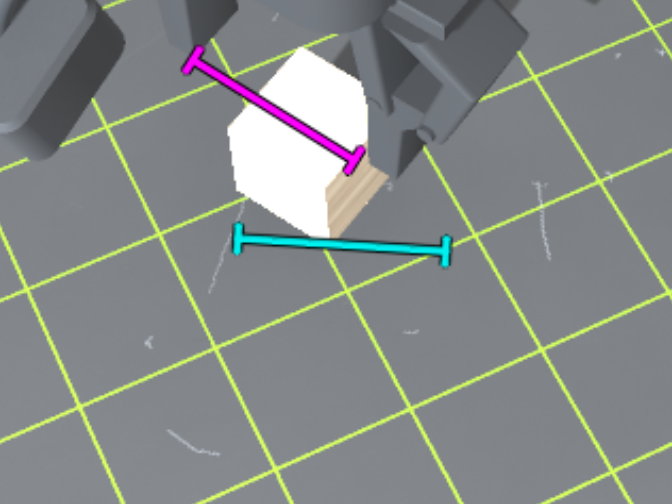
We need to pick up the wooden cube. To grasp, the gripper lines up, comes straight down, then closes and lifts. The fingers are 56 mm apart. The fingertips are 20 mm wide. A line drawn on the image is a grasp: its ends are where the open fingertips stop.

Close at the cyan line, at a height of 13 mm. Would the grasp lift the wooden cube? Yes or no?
No
